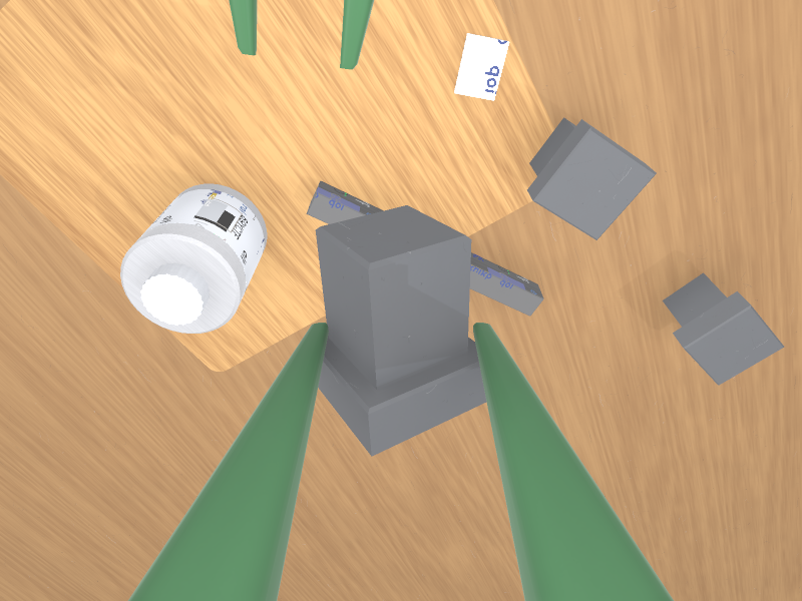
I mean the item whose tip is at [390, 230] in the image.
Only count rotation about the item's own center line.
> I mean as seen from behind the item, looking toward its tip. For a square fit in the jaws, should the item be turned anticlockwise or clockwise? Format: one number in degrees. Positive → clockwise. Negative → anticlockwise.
-32
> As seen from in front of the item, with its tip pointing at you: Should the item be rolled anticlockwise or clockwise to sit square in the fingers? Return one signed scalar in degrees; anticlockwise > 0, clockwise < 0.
-32
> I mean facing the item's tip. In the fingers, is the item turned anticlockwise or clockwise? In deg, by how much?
32 degrees anticlockwise
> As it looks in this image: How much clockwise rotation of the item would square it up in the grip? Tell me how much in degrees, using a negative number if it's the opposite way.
32
